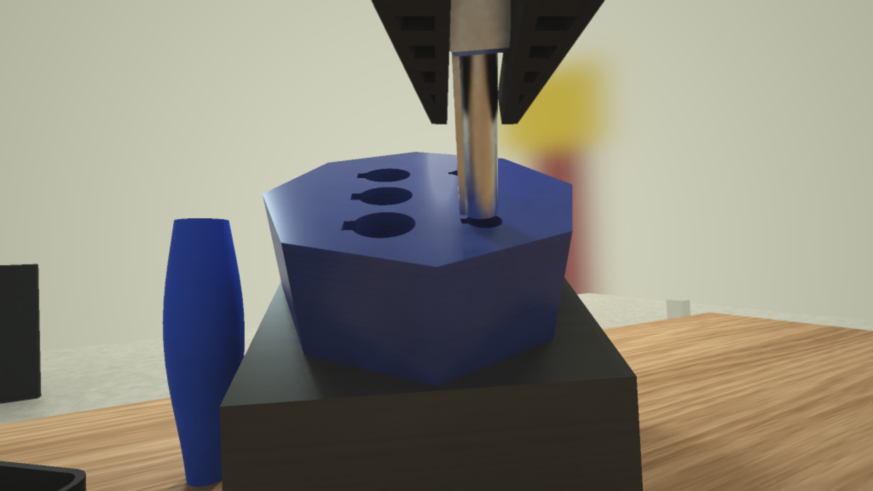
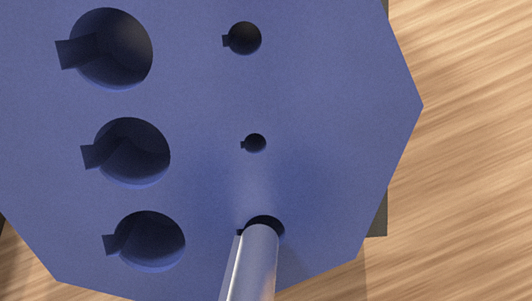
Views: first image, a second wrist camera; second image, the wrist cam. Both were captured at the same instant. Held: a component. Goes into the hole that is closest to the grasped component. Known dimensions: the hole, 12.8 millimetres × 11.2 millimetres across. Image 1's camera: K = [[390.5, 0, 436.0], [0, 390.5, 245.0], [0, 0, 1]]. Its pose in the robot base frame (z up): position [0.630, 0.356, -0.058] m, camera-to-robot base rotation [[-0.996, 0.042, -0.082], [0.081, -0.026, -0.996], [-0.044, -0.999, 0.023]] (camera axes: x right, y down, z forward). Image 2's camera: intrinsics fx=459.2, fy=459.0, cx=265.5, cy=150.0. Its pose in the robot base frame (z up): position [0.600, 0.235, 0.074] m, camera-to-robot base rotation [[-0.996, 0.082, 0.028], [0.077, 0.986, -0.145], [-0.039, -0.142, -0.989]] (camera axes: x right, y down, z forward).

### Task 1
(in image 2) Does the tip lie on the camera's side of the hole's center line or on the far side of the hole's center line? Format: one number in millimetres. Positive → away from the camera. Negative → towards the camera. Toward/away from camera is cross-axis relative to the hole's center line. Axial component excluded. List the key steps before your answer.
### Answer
Image 2: tip at (259, 240), hole at (264, 233)
Image 1: tip at (481, 212), hole at (484, 220)
Let g be the gap along the axis, d the offset away from image 2's camera, and s the offset to the right in image 2
s ≈ -1.1 mm
In image 2 it looks 1.8 mm out along the axis: 0.51 g + 0.86 d + 0.01 s = 1.8
In image 1 it looks 2.4 mm out along the axis: 0.92 g - 0.39 d + 0.05 s = 2.4
Solving: g = 2.8 mm, d = 0.4 mm
Final answer: +0.4
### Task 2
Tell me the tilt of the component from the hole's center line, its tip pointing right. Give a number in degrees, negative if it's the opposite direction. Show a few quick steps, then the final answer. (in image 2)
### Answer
Tip at (259, 240)
20 mm back along its center line: (251, 291)
If it were straight, that would be at (258, 289)
The difference has a component of 6.8 px left
At about 4.62 px/mm, that's 6.8 / 4.62 = 1.5 mm
Its rear end leans asin(1.5 / 20) = 4° that way, so its tip points right
Final answer: +4
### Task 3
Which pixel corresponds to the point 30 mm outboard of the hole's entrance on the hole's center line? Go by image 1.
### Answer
(490, 118)
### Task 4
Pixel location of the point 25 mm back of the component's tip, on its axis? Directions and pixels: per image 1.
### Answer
(479, 127)
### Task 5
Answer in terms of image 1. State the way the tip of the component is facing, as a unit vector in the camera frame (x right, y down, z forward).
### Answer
[0.07, 0.88, 0.47]
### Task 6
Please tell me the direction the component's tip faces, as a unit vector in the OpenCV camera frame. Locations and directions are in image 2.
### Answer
[0.07, -0.36, 0.93]
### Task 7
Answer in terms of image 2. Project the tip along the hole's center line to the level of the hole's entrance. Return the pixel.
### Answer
(259, 235)
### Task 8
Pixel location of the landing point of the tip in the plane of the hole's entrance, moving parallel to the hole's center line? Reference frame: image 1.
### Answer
(480, 221)
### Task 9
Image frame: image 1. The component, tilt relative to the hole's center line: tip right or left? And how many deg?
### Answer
4° right
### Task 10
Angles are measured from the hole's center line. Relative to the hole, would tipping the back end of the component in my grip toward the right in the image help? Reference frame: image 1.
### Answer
Yes
